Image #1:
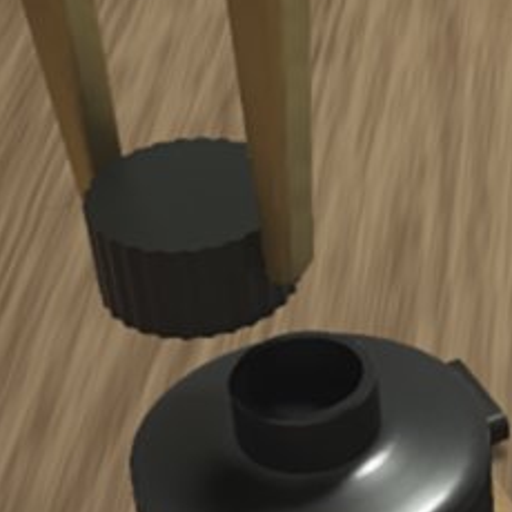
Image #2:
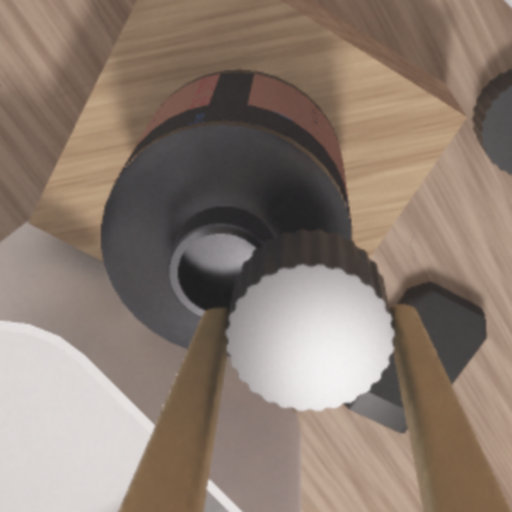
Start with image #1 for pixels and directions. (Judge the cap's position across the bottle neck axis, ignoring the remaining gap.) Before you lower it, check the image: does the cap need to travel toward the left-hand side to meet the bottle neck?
No
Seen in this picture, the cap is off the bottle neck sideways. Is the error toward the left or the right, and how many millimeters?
Toward the left, 12.1 mm
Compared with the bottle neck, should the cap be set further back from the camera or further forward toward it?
Further forward
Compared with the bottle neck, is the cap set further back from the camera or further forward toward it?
Further back
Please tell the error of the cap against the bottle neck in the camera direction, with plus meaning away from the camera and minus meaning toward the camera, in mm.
+11.9 mm
